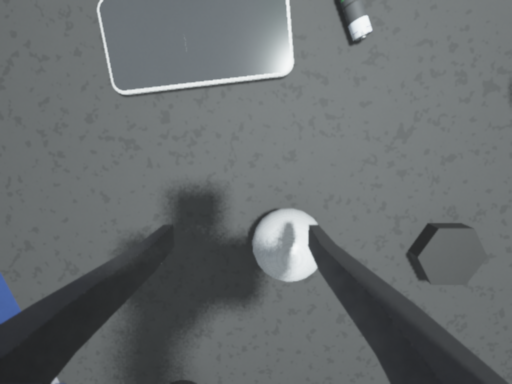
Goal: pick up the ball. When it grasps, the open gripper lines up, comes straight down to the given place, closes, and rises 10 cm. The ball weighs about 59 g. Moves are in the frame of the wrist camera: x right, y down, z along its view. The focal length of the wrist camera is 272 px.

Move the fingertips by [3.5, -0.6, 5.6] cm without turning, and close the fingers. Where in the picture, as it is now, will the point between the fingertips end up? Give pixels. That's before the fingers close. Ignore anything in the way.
[290, 215]

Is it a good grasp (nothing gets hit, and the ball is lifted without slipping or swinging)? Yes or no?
No

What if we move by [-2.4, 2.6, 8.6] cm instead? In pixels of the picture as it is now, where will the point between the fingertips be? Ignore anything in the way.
[218, 249]

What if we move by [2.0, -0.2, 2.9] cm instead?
[272, 225]

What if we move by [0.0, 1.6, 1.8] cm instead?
[242, 255]

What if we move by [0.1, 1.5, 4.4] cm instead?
[245, 246]
